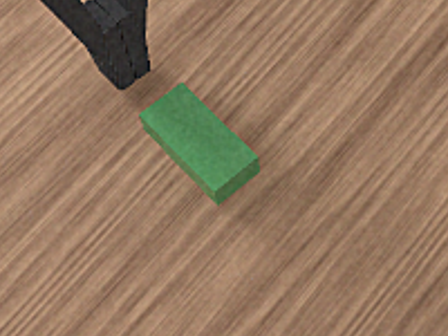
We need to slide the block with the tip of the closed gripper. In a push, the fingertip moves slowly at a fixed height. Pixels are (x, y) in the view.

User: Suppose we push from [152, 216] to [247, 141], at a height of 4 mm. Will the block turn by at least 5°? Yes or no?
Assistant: Yes
